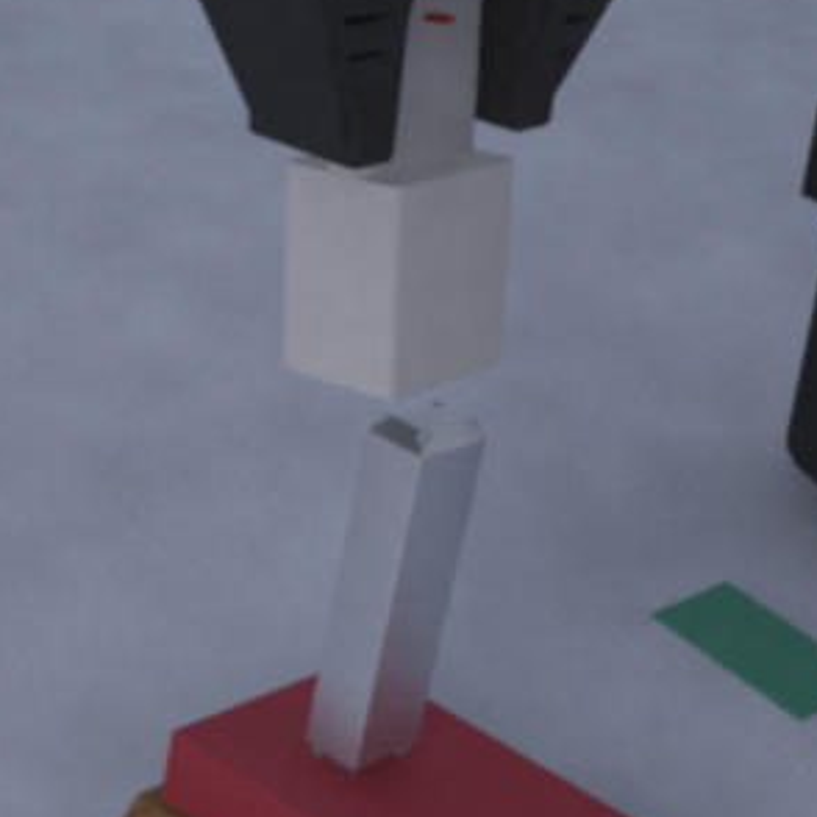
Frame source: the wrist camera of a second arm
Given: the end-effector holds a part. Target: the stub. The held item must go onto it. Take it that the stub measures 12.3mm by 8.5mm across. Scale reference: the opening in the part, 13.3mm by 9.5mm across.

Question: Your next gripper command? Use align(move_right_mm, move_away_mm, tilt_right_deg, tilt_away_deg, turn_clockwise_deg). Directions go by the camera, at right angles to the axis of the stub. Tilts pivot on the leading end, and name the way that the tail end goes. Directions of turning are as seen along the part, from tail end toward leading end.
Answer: align(5.5, 2.0, 9, -1, -1)

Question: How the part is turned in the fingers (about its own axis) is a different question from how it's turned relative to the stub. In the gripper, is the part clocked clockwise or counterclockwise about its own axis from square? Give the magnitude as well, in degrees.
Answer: 0°
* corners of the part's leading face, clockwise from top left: x=278, y=367, x=396, y=330, x=504, y=362, x=388, y=403
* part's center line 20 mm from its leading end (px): x=399, y=187
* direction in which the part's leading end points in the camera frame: [-0.02, 0.91, 0.42]
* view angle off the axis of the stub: 69°
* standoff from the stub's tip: 6 mm
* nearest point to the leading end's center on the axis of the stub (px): x=441, y=369
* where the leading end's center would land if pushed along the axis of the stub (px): x=382, y=413
